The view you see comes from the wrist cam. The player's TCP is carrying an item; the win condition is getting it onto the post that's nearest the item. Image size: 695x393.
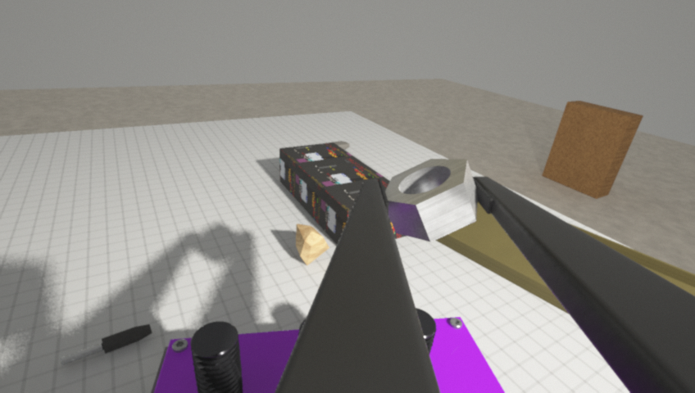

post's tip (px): (415, 321)
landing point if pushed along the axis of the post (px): (415, 317)
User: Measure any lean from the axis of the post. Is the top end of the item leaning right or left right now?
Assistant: Left
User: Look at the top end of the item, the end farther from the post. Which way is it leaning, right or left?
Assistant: Left
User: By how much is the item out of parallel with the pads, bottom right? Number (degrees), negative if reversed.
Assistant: 22
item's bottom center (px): (437, 214)
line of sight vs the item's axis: 59°
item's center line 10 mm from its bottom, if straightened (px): (443, 187)
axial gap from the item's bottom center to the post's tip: 45.4 mm
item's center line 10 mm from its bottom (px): (427, 189)
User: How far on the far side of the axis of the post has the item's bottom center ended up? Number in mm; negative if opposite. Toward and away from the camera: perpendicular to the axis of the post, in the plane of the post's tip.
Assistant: 2.0
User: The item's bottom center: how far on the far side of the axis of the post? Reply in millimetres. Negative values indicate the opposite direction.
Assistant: 2.0
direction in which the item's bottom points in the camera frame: [0.40, 0.83, 0.39]
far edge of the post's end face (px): (418, 308)
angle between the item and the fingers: 92°
